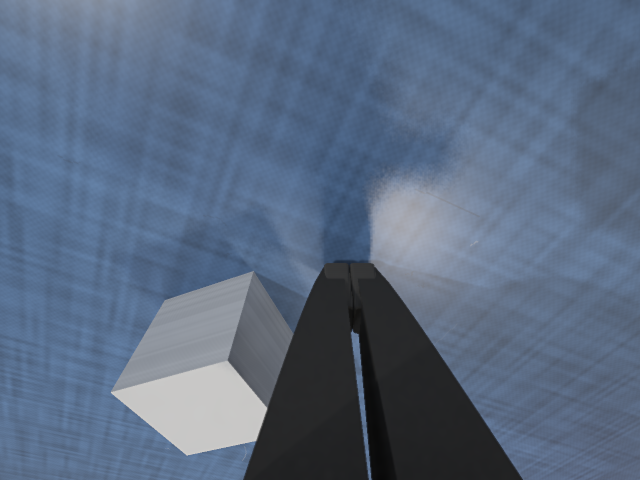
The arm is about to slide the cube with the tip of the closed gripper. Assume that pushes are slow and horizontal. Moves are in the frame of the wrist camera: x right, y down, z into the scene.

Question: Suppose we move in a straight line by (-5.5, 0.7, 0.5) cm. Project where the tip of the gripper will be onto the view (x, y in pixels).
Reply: (212, 292)

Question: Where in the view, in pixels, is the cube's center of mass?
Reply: (221, 360)

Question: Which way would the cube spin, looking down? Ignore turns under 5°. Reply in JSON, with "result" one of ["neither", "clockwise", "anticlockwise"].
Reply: {"result": "anticlockwise"}
